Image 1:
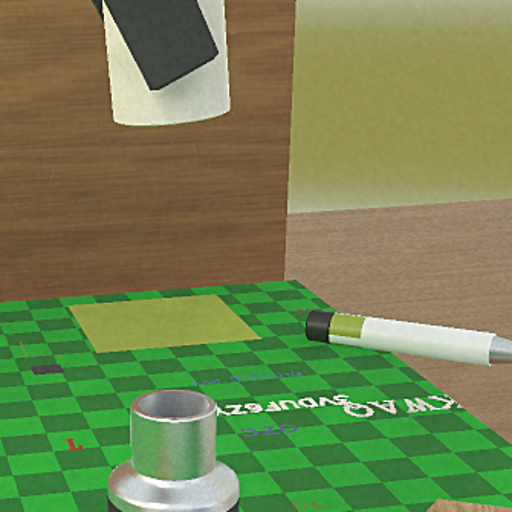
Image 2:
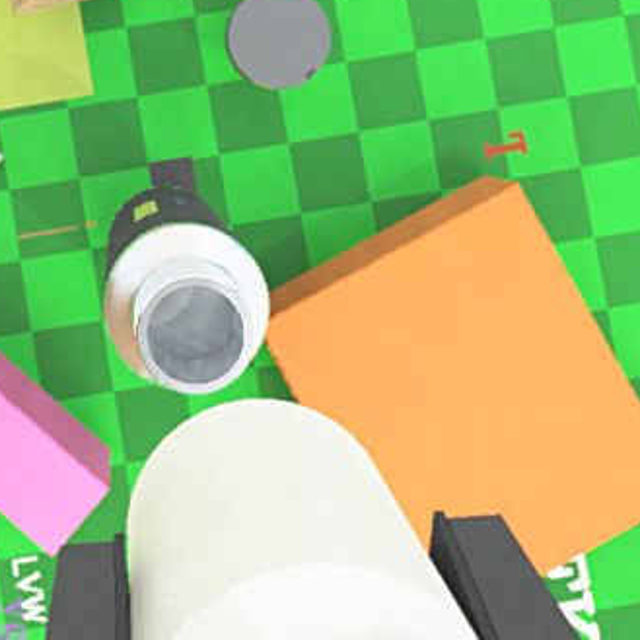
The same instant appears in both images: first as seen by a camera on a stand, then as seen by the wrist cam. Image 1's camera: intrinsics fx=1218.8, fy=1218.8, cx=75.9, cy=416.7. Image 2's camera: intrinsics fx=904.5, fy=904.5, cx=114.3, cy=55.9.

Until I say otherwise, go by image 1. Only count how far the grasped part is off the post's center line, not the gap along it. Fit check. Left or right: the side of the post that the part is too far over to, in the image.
Left
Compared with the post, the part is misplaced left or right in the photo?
Left
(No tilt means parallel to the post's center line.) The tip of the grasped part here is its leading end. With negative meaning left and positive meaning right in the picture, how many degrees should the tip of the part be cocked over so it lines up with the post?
-5°
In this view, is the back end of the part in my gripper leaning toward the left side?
Yes
